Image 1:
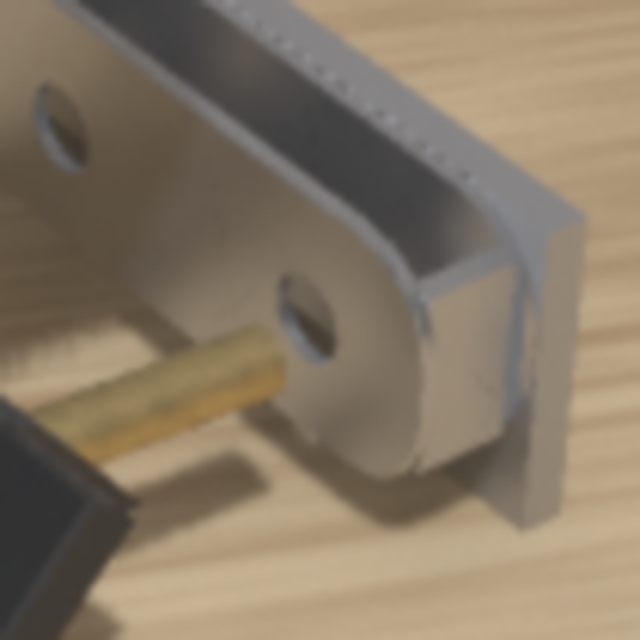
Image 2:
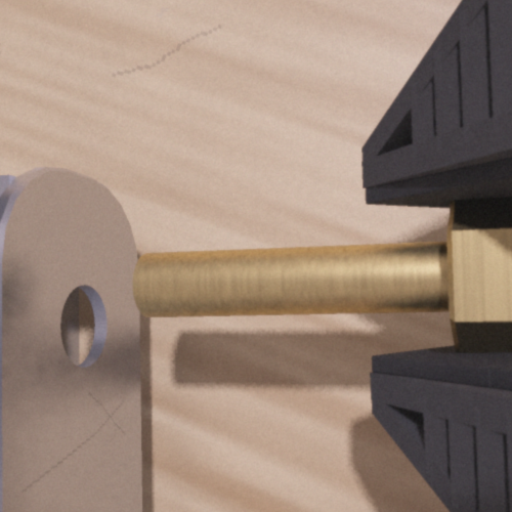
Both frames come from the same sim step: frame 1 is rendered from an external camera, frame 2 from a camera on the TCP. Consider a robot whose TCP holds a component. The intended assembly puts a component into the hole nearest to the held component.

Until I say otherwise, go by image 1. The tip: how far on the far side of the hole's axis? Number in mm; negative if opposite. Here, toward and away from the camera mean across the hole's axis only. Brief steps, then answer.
Image 1: tip at (264, 359), hole at (306, 318)
Image 2: tip at (149, 285), hole at (85, 325)
Let g be the gap along the axis, d the offset away from image 1's camera, and s the offset downward in image 1
s ≈ 1.8 mm
In image 1 it looks 5.0 mm out along the axis: 0.85 g + 0.53 d = 5.0
In image 2 it looks -4.1 mm across the axis (down is positive): 0.71 d - 0.71 s = -4.1
Solving: g = 8.4 mm, d = -4.0 mm
Answer: -4.0
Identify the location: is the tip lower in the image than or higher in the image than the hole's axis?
lower
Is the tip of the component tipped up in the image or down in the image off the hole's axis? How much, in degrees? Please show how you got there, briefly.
Tip at (264, 359)
20 mm back along its center line: (87, 429)
If it were straight, that would be at (88, 438)
The difference has a component of 8.4 px up in the image
At about 11.31 px/mm, that's 8.4 / 11.31 = 0.7 mm
Its tail end leans asin(0.7 / 20) = 2° that way, so its tip points down in the image
Answer: down, 2°
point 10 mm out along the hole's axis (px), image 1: (221, 356)
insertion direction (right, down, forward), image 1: [0.77, -0.36, 0.52]
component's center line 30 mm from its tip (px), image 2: (430, 277)
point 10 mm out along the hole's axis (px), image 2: (170, 323)
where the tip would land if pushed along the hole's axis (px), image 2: (77, 288)
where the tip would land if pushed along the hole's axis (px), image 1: (335, 327)
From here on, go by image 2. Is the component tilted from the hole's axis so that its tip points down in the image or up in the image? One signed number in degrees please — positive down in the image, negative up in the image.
-1
